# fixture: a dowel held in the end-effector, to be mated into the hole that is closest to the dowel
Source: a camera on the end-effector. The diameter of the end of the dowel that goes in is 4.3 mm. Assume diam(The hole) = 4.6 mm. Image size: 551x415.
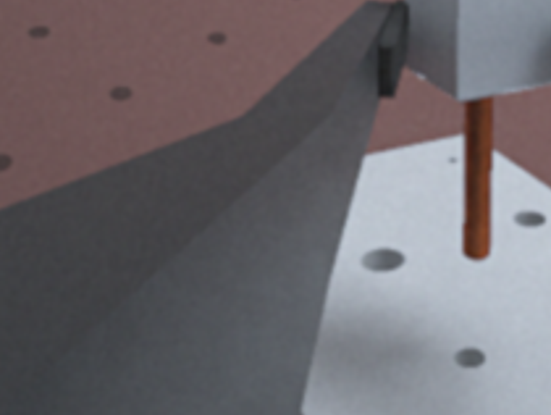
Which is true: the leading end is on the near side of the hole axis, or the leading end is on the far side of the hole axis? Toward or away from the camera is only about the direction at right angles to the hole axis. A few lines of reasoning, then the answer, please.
Leading end at (476, 255), hole at (470, 357)
Gap along the axis ≈ 14.6 mm
Pushed straight in, it lands at (475, 348)
Its miss has a component of 9.0 px to the far side
Scale that way ≈ 4.33 px/mm
Offset = 9.0 / 4.33 = 2.1 mm
Answer: far side
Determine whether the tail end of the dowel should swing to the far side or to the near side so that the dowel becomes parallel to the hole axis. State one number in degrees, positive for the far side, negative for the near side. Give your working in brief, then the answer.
If it were straight, the dowel would be seen about 61° from end-on
It's seen about 61° from end-on
Its tail end leans 61 - 61 = 0°
Answer: 0
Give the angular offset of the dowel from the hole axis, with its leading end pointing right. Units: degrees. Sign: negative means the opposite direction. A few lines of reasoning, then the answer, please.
Leading end at (476, 255)
30 mm back along its center line: (479, 55)
If it were straight, that would be at (479, 55)
The difference has a component of 0.0 px right
At about 7.04 px/mm, that's 0.0 / 7.04 = 0.0 mm
Its tail end leans asin(0.0 / 30) = 0° that way
Answer: 0
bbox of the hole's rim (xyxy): [454, 347, 485, 368]
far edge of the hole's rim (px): (470, 347)
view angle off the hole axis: 56°
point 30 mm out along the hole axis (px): (472, 159)
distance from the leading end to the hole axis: 2.2 mm
